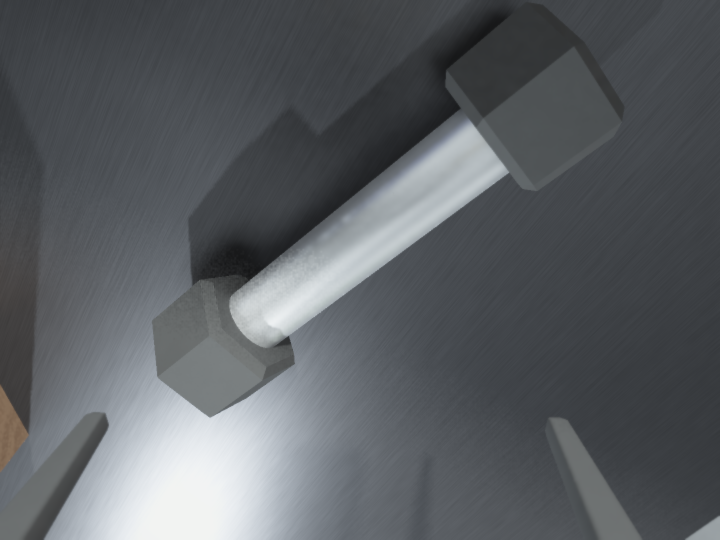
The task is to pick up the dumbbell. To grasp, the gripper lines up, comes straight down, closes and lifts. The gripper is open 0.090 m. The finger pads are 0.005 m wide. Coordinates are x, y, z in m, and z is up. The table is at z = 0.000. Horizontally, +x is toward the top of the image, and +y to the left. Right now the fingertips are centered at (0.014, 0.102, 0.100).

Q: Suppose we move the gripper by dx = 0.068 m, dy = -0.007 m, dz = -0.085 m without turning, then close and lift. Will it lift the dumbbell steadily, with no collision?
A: No.
